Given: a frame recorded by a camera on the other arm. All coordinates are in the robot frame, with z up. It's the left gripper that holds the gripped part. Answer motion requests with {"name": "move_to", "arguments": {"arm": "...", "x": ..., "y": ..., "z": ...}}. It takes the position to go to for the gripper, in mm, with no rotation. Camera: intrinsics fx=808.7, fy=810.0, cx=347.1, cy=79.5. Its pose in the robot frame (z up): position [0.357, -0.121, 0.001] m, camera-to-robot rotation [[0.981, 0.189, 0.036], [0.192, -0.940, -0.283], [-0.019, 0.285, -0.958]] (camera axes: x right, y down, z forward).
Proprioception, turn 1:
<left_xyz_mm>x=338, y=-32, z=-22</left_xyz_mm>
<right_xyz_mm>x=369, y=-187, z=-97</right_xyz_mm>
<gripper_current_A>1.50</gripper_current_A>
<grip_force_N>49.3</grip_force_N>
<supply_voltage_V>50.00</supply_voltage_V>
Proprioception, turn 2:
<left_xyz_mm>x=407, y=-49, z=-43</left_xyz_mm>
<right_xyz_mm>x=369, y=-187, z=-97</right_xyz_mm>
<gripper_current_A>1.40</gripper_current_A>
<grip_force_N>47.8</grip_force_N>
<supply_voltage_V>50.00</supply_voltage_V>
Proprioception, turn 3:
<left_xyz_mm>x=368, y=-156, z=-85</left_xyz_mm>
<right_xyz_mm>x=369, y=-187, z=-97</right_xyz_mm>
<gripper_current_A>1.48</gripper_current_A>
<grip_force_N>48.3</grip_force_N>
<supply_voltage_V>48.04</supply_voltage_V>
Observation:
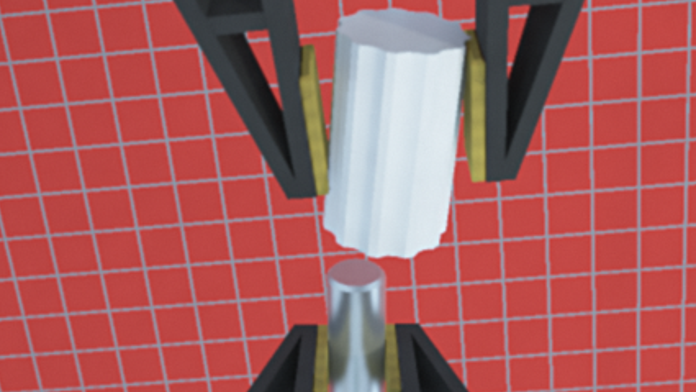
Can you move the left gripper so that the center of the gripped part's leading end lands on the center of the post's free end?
{"name": "move_to", "arguments": {"arm": "left", "x": 367, "y": -168, "z": -93}}
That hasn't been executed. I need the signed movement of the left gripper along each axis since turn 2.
x=-39, y=-107, z=-42
